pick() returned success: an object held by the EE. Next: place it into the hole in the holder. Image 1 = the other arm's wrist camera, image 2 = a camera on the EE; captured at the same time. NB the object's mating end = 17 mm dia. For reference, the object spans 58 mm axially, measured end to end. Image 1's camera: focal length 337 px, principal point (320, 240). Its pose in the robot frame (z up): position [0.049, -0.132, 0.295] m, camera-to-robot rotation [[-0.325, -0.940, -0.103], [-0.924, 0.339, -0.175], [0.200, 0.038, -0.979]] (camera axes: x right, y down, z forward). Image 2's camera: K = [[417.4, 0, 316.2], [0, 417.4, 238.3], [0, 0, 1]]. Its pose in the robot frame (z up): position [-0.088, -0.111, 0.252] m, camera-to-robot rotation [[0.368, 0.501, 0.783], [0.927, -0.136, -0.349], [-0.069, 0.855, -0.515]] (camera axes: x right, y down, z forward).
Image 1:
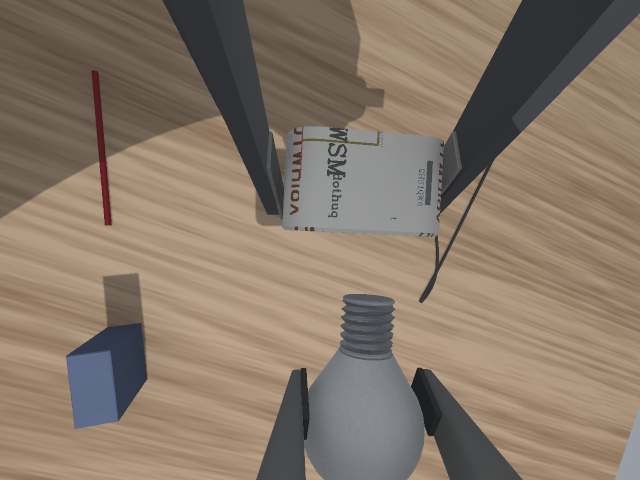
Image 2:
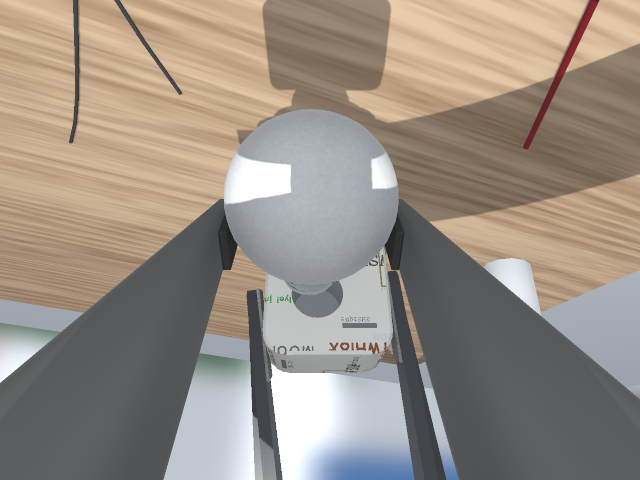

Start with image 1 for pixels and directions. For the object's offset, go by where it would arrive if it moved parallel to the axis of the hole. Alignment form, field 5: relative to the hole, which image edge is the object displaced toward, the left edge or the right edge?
Right edge
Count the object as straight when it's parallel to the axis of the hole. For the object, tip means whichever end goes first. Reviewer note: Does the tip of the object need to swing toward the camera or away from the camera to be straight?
The tip needs to swing 3° toward the camera.
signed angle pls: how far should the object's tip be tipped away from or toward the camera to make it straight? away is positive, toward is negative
-3°
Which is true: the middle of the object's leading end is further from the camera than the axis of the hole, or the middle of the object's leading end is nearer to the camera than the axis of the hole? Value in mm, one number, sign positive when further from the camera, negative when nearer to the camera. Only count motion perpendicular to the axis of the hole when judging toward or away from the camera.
-0.4
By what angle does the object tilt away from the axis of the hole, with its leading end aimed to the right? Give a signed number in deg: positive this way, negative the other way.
0
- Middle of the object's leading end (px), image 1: (368, 297)
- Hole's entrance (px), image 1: (362, 233)
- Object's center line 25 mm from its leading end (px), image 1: (364, 376)
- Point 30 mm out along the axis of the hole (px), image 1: (357, 327)
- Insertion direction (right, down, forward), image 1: [0.05, -1.00, -0.02]
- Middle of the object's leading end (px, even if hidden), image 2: (308, 270)
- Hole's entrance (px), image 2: (317, 293)
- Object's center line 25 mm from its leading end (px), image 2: (310, 230)
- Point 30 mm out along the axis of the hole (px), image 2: (318, 251)
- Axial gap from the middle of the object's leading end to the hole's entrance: 20.1 mm
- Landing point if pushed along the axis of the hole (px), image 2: (309, 296)
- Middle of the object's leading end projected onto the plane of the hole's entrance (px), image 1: (372, 234)
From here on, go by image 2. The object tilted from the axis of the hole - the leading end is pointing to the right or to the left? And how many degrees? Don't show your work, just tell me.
1 deg left
